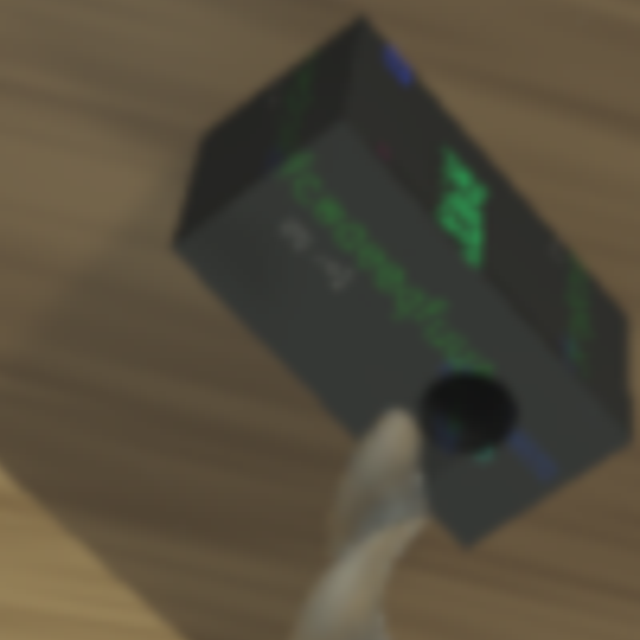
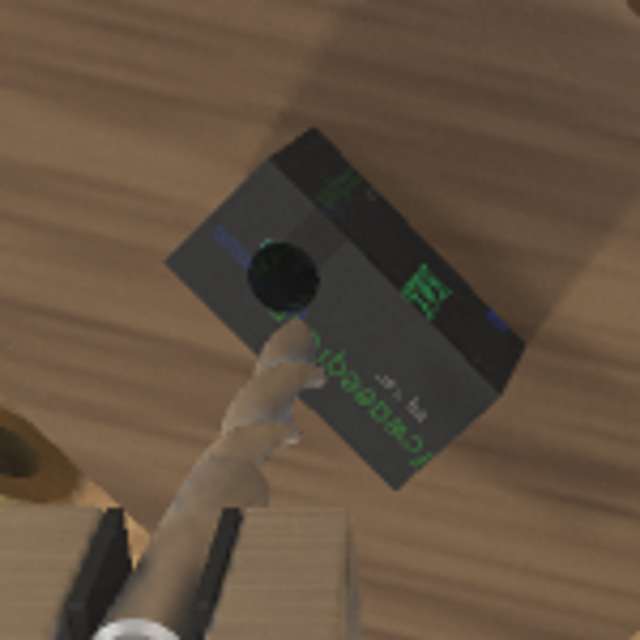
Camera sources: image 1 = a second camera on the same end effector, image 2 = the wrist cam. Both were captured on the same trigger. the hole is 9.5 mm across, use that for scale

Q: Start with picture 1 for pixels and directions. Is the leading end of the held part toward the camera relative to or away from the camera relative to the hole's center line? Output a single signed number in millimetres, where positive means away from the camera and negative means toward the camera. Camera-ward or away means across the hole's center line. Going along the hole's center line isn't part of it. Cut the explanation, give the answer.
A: -5

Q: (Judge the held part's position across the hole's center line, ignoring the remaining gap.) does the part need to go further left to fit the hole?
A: no

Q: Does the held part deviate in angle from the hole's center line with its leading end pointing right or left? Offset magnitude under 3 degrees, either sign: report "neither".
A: right

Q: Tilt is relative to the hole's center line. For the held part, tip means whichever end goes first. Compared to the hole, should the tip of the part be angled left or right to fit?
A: Left.
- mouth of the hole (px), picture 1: (467, 413)
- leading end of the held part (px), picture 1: (399, 449)
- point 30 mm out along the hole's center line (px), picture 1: (457, 602)
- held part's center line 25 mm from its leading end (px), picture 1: (351, 616)
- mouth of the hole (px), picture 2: (283, 278)
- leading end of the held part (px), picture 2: (301, 350)
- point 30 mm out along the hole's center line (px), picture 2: (215, 342)
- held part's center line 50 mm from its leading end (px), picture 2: (226, 495)
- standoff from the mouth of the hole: 15 mm
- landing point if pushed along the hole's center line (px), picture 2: (330, 318)
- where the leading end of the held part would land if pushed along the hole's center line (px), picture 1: (408, 361)
